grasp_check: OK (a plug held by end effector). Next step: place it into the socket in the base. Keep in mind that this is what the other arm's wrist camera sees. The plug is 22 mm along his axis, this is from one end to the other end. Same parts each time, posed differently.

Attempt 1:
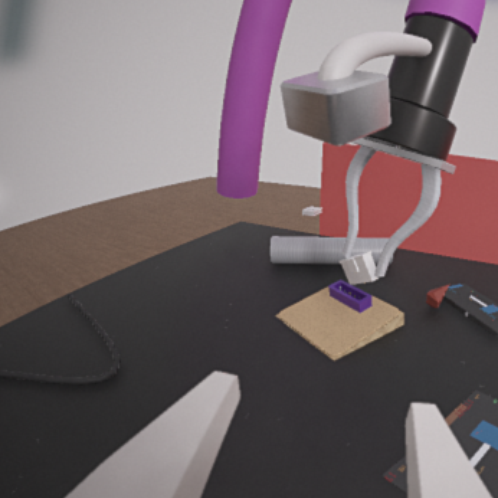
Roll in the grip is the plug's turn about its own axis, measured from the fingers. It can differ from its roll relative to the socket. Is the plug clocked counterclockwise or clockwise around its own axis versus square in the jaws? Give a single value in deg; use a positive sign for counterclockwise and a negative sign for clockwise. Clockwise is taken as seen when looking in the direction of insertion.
0.3
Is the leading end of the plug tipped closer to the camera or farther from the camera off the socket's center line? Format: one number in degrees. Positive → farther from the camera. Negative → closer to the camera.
-22.1
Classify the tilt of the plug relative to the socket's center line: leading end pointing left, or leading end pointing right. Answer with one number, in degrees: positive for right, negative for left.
17.8
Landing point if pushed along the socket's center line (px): [365, 292]

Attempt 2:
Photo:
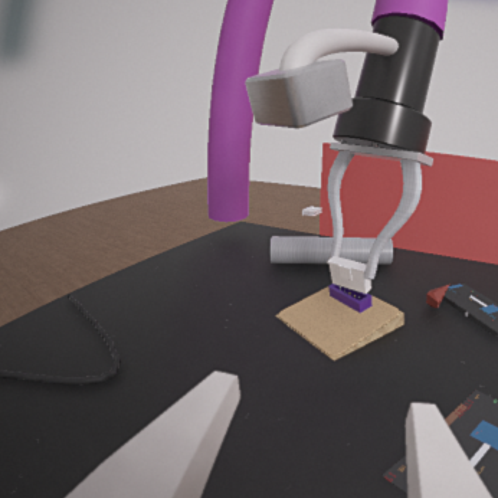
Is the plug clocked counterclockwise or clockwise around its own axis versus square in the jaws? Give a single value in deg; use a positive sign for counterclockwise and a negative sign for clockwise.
13.2
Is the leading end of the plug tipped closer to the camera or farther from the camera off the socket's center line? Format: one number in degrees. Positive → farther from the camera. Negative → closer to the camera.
4.0
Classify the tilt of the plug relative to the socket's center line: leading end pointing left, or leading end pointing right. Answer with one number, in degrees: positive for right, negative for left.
2.8
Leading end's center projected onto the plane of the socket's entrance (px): [352, 294]

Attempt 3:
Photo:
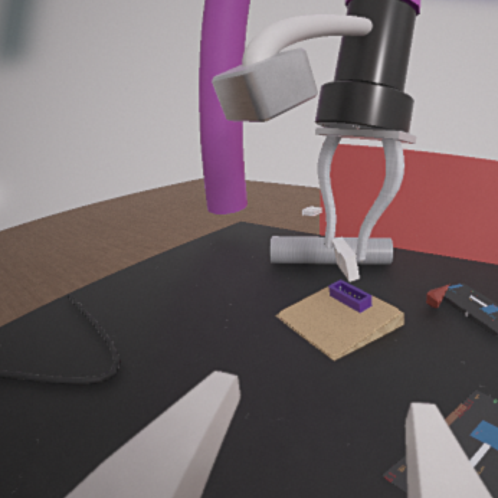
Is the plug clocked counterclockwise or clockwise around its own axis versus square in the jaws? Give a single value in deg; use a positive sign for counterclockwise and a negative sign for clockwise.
-23.0
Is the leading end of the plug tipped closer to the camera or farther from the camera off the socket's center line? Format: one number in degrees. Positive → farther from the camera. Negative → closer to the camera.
3.2
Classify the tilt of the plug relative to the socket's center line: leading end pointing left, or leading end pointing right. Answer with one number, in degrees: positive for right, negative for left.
4.9
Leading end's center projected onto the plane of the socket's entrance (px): [349, 291]
